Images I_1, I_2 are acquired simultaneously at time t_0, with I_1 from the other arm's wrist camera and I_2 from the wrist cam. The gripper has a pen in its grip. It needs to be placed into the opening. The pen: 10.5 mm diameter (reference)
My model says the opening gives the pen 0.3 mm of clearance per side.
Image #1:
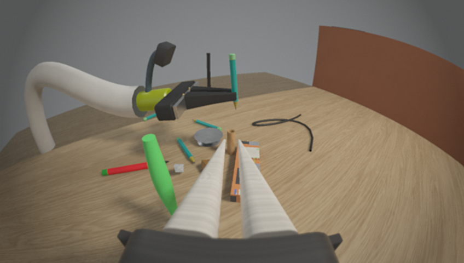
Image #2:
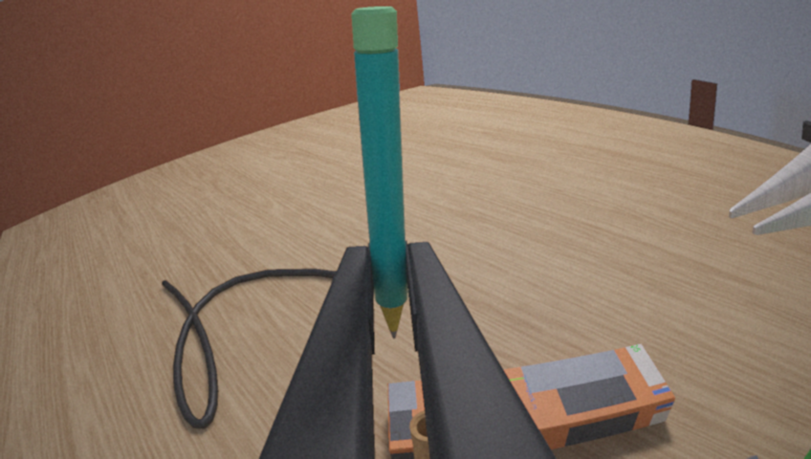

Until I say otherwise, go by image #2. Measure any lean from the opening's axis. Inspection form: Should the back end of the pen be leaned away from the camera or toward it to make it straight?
The back end should be leaned 5° away from the camera.
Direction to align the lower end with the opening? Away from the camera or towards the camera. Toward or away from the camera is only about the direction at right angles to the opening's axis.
towards
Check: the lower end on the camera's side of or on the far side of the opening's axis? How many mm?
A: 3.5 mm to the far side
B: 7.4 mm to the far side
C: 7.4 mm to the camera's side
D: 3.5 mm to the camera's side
B
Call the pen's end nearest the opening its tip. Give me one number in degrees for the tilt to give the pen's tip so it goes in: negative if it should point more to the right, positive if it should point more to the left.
-3°
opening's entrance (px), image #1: (231, 131)
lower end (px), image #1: (235, 109)
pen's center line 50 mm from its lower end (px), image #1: (234, 84)
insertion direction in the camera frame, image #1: [-0.02, 0.87, 0.50]
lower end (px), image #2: (394, 338)
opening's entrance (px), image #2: (430, 424)
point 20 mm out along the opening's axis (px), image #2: (426, 391)
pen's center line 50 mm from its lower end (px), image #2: (385, 209)
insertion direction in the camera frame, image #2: [0.10, 0.88, 0.46]
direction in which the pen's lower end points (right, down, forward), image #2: [0.03, 0.85, 0.53]
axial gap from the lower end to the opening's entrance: 40.9 mm
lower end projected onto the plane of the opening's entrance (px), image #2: (405, 413)
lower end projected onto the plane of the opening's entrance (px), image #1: (235, 129)
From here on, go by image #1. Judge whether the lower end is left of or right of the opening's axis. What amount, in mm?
right, 7.9 mm
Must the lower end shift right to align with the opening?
no
